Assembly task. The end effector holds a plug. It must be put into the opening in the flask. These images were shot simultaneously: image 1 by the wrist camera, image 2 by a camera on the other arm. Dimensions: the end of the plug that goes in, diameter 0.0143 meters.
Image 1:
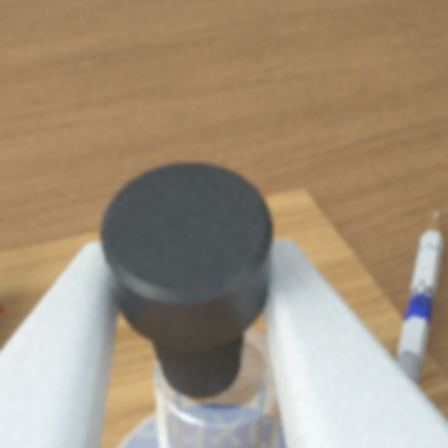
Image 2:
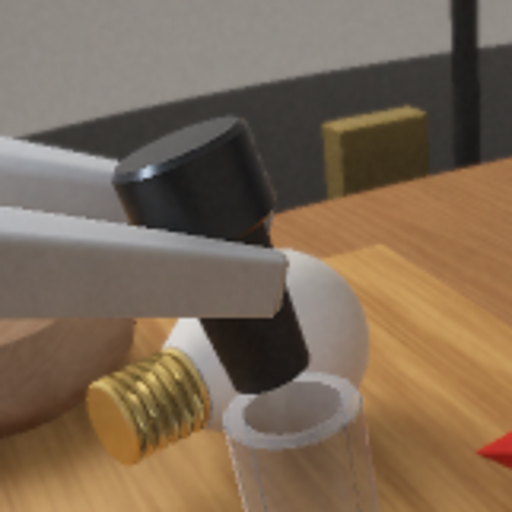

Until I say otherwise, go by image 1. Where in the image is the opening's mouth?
(220, 370)
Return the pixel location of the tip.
(200, 362)
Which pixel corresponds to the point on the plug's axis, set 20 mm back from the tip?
(193, 297)
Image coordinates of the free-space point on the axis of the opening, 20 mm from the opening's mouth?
(222, 287)
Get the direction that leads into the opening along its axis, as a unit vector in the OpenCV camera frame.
[0.00, 0.81, 0.59]
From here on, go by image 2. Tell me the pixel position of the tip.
(271, 371)
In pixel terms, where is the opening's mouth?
(291, 406)
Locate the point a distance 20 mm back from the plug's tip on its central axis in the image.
(221, 252)
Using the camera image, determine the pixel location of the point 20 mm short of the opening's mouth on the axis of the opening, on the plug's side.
(268, 284)
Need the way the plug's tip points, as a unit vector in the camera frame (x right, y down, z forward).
[0.31, 0.82, 0.48]
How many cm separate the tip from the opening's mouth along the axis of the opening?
0.48 cm
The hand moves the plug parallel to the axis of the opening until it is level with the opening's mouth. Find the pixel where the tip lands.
(277, 398)
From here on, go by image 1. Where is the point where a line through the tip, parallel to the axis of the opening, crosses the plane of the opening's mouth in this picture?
(201, 380)
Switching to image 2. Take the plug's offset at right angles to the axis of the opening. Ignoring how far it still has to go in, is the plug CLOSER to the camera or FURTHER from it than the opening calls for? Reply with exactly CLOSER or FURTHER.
FURTHER
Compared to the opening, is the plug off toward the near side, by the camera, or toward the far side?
Toward the far side, 3.2 mm.
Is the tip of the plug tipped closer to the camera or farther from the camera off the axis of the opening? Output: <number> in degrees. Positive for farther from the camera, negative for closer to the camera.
-2.8
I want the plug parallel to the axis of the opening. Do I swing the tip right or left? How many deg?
10.9 degrees left
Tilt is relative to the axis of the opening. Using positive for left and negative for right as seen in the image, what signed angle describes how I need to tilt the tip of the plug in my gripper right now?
10.9°
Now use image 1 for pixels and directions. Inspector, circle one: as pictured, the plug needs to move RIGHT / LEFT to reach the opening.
Right
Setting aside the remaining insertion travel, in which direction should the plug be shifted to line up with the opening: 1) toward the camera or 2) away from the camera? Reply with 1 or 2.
2
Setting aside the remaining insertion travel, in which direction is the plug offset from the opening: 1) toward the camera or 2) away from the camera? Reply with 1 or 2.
1
